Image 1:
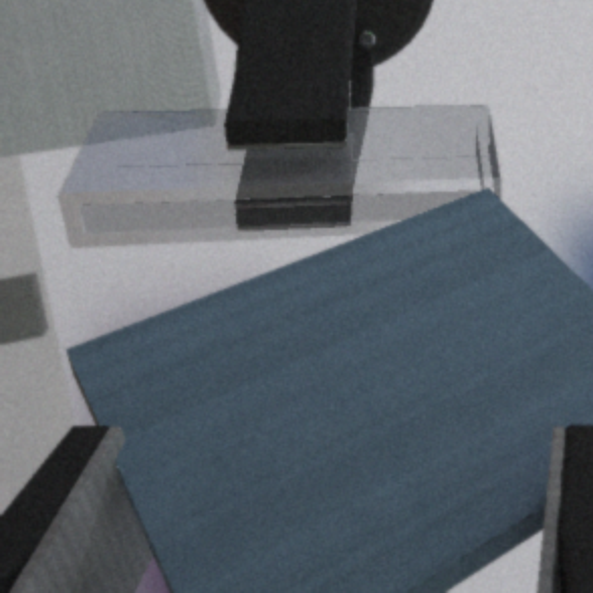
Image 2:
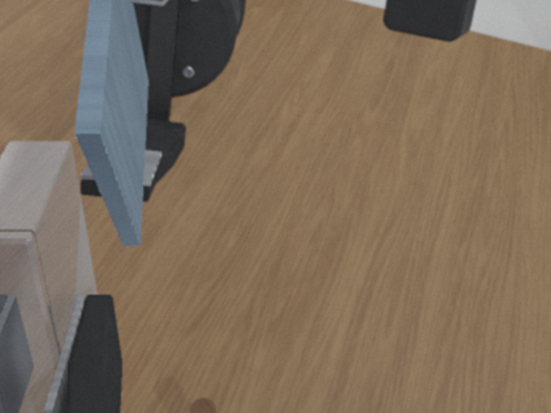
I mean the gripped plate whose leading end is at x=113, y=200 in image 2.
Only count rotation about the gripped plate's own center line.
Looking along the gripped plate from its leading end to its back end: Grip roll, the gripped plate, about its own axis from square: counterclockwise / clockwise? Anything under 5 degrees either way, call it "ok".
counterclockwise
